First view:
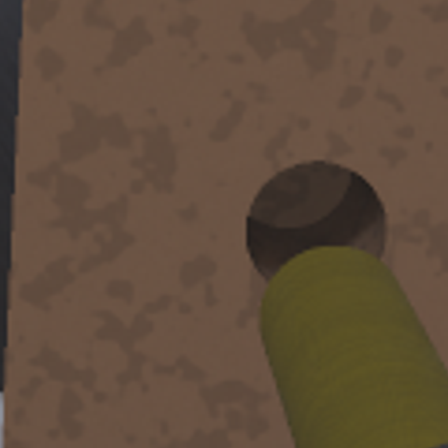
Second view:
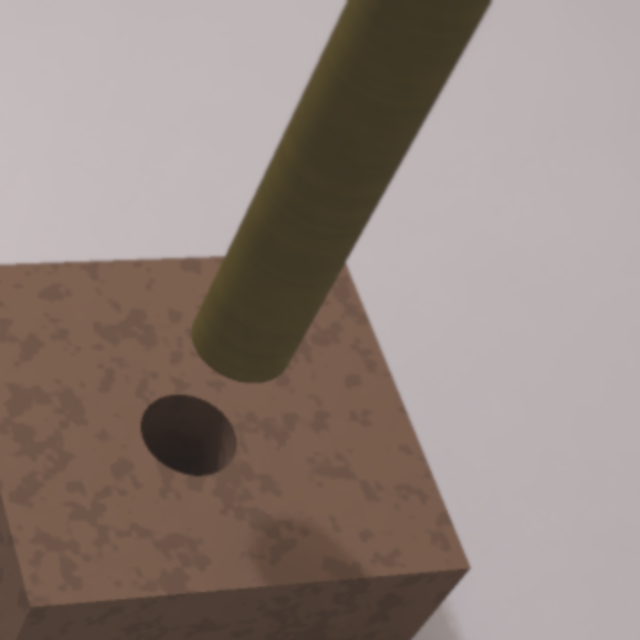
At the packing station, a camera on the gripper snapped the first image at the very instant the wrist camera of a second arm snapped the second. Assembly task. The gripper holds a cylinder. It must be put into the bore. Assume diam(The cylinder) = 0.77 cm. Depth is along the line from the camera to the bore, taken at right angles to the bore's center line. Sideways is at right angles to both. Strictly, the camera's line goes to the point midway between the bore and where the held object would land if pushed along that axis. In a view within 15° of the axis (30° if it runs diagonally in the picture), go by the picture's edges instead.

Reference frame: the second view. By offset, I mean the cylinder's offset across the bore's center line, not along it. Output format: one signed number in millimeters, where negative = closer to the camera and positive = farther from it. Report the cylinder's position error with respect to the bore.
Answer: -1.2
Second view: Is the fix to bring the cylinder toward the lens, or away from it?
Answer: Away from the lens, 1.2 mm.
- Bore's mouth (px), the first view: (316, 231)
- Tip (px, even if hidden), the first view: (331, 314)
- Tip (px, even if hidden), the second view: (238, 348)
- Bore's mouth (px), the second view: (188, 434)
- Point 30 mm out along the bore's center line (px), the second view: (322, 175)
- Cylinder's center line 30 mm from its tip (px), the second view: (397, 39)
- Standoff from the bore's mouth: 12.7 mm
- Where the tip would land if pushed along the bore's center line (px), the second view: (187, 446)
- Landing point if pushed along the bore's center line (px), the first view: (306, 250)
